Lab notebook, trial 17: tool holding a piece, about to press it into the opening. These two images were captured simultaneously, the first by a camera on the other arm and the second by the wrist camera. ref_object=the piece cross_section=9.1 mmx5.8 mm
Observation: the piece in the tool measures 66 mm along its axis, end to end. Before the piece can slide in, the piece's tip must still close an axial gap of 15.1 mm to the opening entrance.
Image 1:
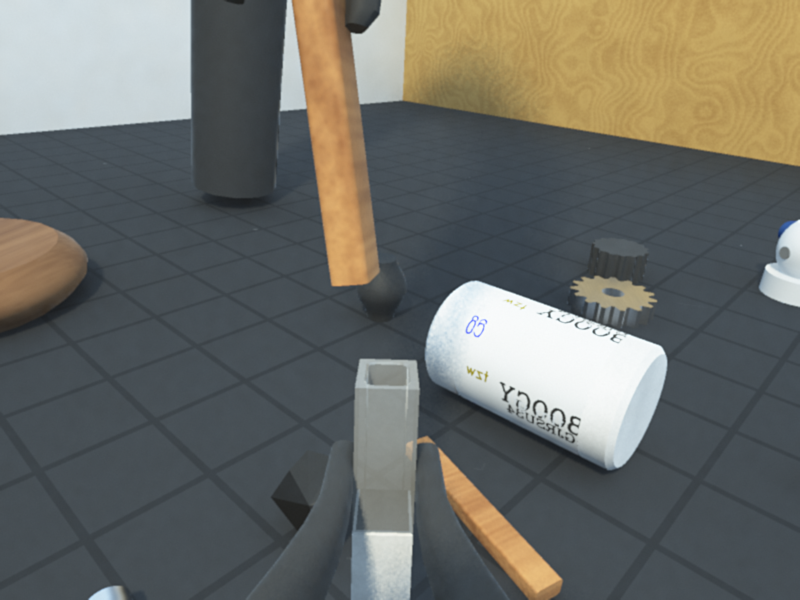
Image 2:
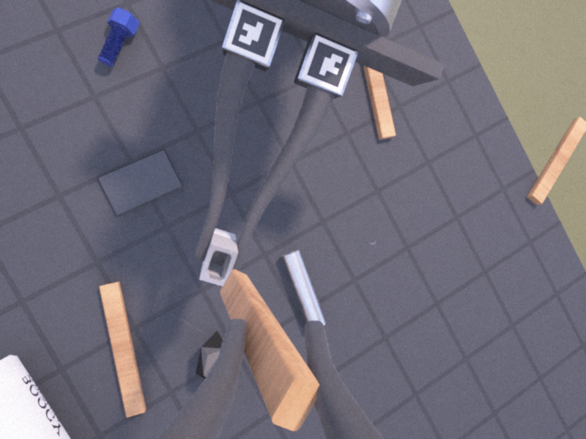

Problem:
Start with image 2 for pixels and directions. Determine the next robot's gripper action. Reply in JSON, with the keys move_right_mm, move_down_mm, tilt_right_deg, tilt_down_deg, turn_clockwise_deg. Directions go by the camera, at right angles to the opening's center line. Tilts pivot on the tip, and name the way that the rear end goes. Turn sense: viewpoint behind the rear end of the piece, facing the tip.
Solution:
{"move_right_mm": -4.8, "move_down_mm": -2.5, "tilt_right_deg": -8, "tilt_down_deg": -2, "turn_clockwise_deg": -11}

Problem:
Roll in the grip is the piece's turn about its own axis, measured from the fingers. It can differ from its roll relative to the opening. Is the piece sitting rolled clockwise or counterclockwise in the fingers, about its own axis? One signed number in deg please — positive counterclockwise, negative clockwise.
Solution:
-29.3

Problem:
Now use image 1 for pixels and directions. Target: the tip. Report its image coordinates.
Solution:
(356, 278)

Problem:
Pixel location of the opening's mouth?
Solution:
(387, 373)

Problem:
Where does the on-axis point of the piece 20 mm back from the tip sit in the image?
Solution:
(339, 145)

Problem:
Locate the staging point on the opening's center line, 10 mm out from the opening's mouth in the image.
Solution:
(389, 312)

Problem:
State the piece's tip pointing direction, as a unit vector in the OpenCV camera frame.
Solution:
[0.11, 0.96, 0.25]

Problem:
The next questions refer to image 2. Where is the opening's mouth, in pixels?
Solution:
(218, 266)

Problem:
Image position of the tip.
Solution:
(233, 284)

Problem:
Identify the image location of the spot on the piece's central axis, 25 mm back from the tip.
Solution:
(249, 314)

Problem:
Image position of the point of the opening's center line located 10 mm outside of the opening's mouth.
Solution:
(218, 273)

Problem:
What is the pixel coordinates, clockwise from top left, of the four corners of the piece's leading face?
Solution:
(233, 268), (248, 276), (234, 301), (218, 293)

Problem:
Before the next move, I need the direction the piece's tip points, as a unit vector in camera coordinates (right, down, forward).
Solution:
[-0.30, -0.17, 0.94]

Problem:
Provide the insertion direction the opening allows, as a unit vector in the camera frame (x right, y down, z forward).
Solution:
[-0.16, -0.13, 0.98]

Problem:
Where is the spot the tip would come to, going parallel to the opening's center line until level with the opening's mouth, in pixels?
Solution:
(232, 272)

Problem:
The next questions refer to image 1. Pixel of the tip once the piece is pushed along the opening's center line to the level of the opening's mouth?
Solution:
(354, 370)

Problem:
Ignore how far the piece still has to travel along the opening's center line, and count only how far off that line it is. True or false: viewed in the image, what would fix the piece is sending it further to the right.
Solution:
True
